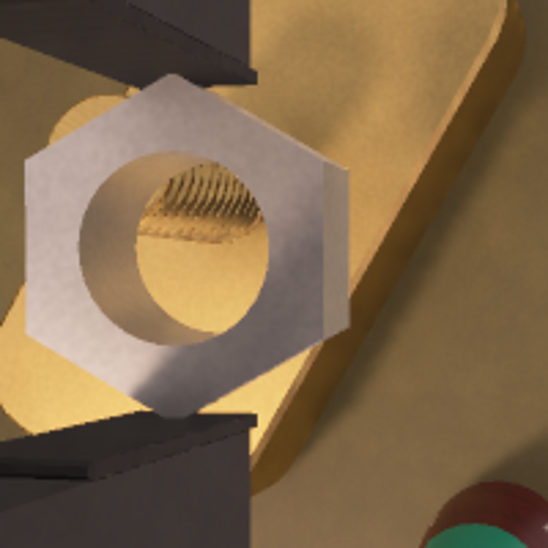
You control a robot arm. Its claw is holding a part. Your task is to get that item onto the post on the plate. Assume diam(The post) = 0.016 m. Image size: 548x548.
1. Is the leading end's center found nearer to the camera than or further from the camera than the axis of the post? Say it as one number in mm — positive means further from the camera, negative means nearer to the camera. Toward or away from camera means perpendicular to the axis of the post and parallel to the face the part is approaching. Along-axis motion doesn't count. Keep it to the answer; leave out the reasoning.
-20
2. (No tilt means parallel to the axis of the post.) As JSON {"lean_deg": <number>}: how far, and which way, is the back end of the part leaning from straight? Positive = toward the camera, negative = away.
{"lean_deg": 7}
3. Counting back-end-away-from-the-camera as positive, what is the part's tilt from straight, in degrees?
-7 degrees
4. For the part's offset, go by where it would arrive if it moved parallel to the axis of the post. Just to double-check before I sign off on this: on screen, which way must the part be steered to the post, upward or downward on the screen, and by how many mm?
Upward, 7 mm
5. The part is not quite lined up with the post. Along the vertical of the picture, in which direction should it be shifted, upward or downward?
Upward
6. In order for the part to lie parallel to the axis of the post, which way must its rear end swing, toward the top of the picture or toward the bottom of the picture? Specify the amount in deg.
Up, 2°
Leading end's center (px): (218, 248)
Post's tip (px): (105, 160)
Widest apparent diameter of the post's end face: 130 px
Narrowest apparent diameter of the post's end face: 119 px
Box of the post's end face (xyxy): [46, 96, 165, 225]
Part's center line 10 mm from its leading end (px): (186, 248)
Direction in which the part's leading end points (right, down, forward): [0.08, -0.04, 1.00]
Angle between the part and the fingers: 8°
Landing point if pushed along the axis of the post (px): (264, 253)
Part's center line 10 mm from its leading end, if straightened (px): (174, 243)
